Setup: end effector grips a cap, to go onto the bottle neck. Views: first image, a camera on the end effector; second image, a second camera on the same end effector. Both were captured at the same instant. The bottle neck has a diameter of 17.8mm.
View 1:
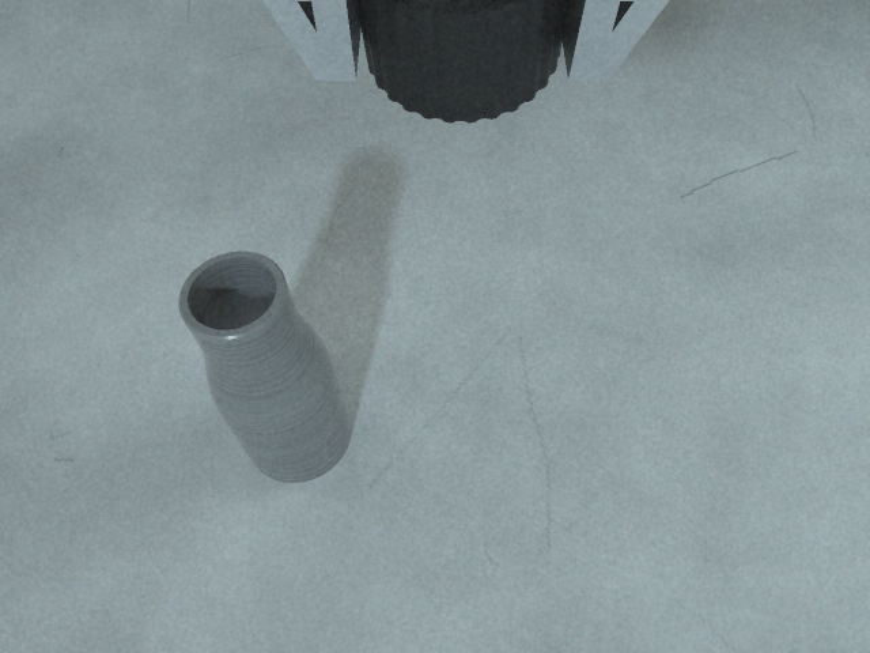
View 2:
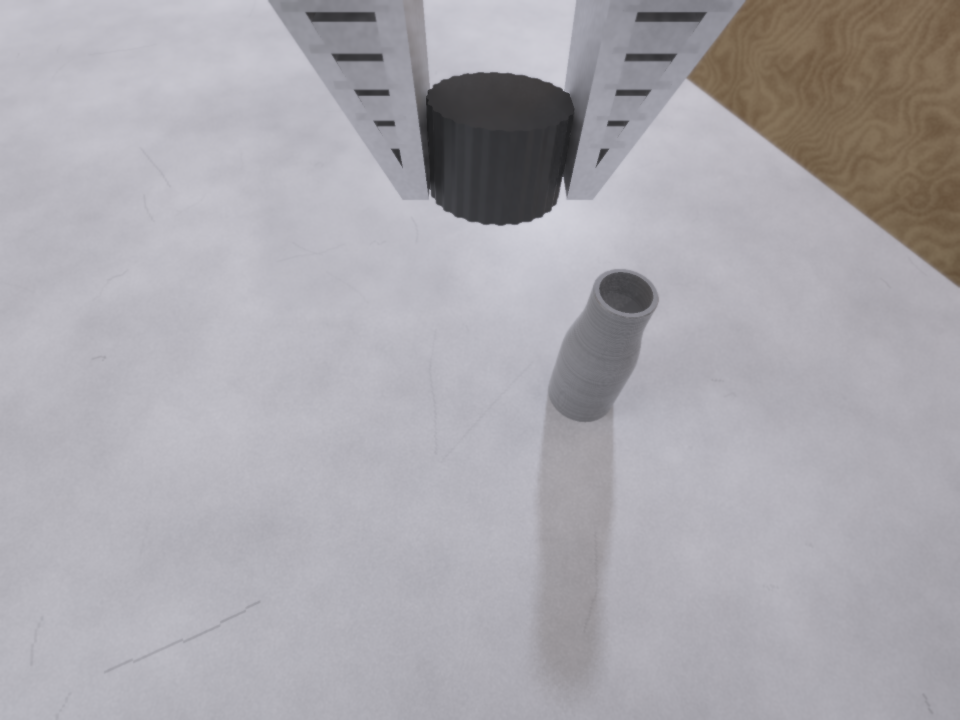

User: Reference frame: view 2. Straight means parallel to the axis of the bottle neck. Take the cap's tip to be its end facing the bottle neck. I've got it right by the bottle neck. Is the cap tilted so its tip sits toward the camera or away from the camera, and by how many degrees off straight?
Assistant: Tip toward the camera, 7.9°
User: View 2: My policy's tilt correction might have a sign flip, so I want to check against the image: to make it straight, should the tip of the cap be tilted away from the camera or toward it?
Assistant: The tip should be tilted away from the camera.
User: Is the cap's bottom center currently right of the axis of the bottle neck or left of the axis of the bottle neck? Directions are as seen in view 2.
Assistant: left
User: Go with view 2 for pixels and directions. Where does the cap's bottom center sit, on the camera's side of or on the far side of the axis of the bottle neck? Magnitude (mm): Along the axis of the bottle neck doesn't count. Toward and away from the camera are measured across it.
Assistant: 20 mm to the camera's side
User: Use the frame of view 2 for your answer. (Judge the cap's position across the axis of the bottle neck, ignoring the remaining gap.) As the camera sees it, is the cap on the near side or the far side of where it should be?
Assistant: the near side
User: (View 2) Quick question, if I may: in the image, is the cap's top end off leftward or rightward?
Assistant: It is off 1.5° leftward.
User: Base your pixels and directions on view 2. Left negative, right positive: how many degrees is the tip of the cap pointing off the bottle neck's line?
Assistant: 1.5°
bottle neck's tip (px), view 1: [232, 292]
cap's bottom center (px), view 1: [462, 46]
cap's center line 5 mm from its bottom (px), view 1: [462, 13]
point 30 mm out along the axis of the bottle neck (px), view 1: [167, 158]
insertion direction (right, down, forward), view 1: [0.03, 0.53, 0.85]
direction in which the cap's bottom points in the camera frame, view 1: [0.05, 0.41, 0.91]
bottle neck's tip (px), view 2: [626, 292]
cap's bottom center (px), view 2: [494, 189]
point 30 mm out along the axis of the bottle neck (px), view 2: [668, 199]
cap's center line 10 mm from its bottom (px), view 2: [498, 134]
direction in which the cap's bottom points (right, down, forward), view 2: [-0.05, 0.65, 0.76]
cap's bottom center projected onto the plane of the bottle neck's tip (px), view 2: [485, 316]
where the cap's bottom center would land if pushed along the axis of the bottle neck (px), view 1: [462, 243]
